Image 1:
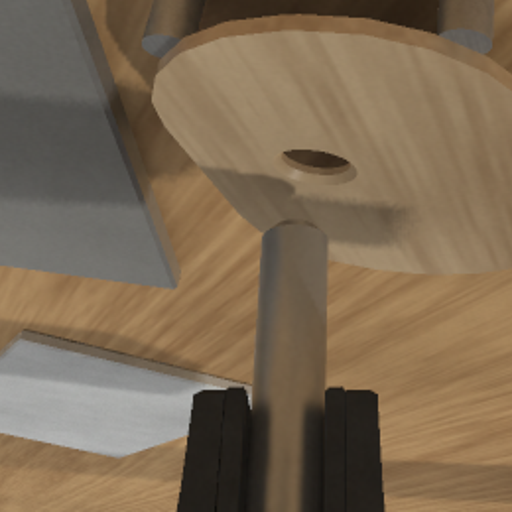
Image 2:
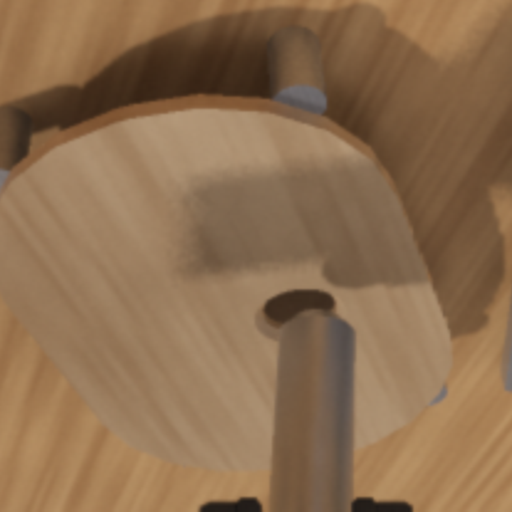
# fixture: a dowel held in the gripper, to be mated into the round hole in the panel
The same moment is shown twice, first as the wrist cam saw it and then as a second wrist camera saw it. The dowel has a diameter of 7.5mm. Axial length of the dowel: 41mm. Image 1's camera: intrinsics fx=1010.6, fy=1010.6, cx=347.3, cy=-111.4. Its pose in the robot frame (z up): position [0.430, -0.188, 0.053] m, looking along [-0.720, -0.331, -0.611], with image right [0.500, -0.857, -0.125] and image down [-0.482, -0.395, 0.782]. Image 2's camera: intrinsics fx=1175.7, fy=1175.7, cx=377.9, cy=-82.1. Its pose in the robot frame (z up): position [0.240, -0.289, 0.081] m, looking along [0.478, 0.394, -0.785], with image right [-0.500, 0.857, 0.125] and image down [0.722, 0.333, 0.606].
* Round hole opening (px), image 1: (314, 167)
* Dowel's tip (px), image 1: (295, 229)
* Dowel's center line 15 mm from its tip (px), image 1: (289, 368)
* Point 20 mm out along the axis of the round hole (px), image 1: (285, 360)
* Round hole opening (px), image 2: (300, 316)
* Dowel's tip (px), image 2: (318, 321)
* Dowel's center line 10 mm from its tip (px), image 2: (314, 424)
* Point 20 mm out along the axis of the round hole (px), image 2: (316, 508)
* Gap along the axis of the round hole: 4.9 mm
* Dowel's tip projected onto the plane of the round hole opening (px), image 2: (313, 278)
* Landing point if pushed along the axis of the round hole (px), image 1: (302, 187)
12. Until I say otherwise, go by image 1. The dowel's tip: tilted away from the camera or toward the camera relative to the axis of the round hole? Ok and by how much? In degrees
Away, 8°
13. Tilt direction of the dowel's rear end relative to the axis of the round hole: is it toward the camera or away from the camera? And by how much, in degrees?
Toward, 8°
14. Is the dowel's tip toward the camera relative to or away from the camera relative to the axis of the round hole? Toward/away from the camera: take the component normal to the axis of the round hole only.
Away
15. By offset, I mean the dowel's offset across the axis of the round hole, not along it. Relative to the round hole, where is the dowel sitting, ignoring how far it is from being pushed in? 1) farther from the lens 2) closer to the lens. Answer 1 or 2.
1
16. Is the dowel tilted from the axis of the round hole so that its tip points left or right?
Left
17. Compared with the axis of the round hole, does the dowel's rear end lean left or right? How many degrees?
Right, 6°
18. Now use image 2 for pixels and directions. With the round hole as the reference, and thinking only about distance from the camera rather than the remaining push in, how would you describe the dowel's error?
Closer to the camera than the target
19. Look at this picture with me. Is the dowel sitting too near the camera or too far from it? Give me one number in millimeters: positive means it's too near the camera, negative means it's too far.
+6.2 mm
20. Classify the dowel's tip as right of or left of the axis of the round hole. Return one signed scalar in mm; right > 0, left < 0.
1.7
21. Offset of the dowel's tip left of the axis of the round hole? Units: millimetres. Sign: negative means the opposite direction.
-1.7
